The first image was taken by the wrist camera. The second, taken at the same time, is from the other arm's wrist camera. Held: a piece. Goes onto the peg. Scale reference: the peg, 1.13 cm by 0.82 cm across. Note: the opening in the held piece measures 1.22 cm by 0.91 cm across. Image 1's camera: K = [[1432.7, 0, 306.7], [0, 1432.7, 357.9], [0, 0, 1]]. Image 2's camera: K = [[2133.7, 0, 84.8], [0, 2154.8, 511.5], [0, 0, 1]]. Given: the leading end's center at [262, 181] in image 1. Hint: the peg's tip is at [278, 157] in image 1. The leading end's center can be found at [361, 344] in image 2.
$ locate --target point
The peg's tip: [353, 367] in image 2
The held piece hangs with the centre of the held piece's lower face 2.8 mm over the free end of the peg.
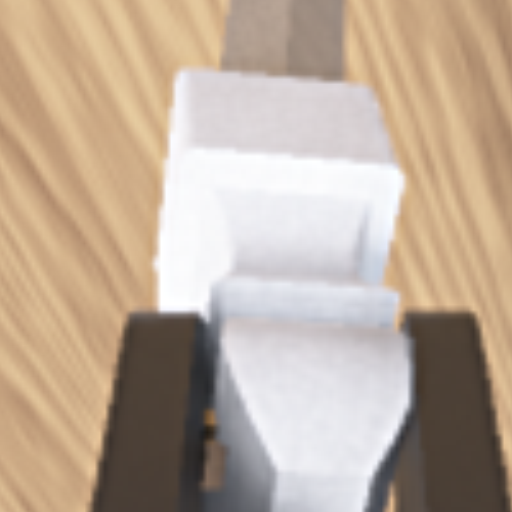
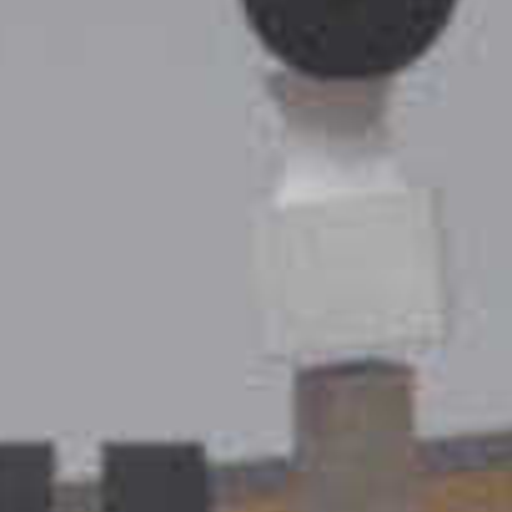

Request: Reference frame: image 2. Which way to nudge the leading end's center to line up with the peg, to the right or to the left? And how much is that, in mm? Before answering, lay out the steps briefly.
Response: Leading end at [361, 344], peg at [353, 367]
Gap along the axis ≈ 2.8 mm
Pushed straight on, it lands at [361, 369]
Its miss has a component of 8.5 px to the right
Scale that way ≈ 8.8 px/mm
Offset = 8.5 / 8.8 = 1.0 mm
Answer: Left, 1.0 mm

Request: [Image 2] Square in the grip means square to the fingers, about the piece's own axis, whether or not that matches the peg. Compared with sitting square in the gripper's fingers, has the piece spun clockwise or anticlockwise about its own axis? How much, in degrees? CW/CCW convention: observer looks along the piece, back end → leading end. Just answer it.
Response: Clockwise, 8°

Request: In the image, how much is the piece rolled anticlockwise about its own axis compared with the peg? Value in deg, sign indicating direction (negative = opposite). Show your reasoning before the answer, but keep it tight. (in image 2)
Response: Across its leading end, its midline runs from [268, 354] to [455, 334]
Matched to the peg, that would run from [282, 356] to [437, 333]
So it's rolled about 39° clockwise
Answer: -39

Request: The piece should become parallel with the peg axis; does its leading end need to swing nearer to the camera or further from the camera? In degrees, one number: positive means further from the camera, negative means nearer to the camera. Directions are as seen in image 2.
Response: 6

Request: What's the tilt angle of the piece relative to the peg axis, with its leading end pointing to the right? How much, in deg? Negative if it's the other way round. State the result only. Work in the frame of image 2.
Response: 5

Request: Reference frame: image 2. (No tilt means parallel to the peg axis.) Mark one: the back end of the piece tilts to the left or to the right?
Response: left
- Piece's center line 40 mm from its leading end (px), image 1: [304, 441]
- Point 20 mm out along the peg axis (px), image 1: [271, 280]
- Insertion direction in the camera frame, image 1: [0.02, -0.63, 0.78]
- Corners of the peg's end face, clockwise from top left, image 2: [292, 368], [373, 356], [414, 365], [332, 378]
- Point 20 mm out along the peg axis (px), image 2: [349, 190]
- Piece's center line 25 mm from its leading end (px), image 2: [338, 121]
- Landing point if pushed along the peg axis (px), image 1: [264, 165]

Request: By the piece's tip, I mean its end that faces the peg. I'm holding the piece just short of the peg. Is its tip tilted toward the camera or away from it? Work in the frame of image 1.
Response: Away from the camera.

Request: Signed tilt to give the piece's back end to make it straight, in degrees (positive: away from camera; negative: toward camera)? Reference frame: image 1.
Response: +5°
